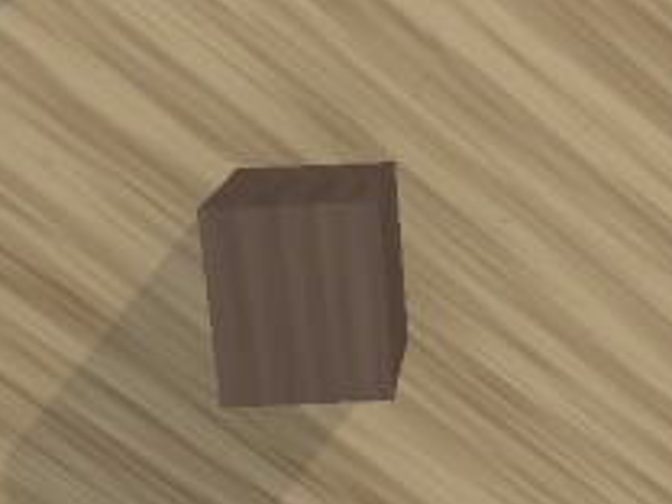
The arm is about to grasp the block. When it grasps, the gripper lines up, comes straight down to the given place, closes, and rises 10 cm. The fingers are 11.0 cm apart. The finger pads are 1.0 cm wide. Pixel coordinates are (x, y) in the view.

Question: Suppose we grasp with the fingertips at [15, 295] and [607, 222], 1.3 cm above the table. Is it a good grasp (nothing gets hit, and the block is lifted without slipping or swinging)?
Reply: Yes
